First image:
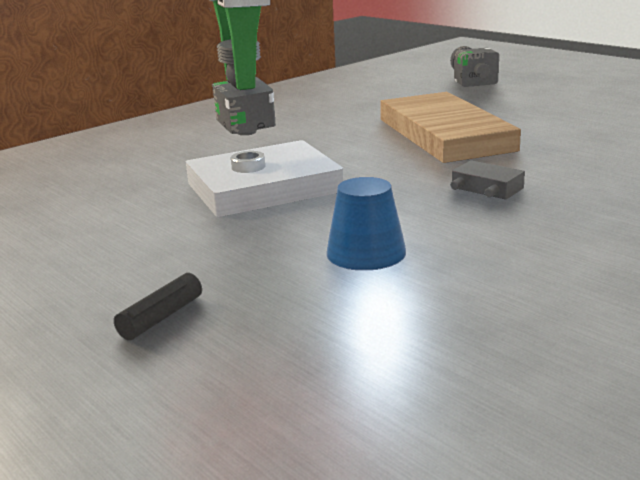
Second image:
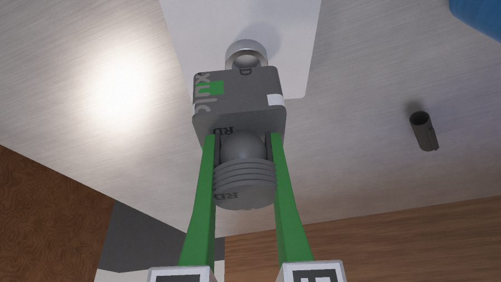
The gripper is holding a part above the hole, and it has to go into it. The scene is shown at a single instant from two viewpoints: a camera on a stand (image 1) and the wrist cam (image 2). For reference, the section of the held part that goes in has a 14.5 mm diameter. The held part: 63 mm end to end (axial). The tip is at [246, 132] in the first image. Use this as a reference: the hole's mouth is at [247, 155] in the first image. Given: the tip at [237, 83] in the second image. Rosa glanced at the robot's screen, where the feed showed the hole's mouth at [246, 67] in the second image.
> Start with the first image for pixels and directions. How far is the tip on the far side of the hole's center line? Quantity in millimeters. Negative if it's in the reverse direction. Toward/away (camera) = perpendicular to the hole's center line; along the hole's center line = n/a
5.8
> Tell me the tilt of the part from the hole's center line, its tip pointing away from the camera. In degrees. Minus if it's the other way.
3
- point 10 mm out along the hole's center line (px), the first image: [246, 142]
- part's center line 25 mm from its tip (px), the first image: [243, 97]
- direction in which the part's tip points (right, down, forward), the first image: [0.05, 0.89, 0.46]
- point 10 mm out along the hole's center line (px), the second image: [247, 79]
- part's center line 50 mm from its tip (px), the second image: [244, 169]
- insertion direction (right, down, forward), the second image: [-0.04, -0.82, 0.57]
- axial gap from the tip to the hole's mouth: 15.5 mm
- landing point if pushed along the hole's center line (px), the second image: [236, 64]
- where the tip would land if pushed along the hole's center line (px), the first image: [248, 153]
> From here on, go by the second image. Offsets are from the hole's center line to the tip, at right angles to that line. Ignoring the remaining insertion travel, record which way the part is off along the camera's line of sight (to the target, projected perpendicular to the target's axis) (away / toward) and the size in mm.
Toward, 2.3 mm
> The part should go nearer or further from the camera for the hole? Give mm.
Further, 2.3 mm.
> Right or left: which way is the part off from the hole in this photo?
It's off to the left.
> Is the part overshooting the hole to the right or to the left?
left
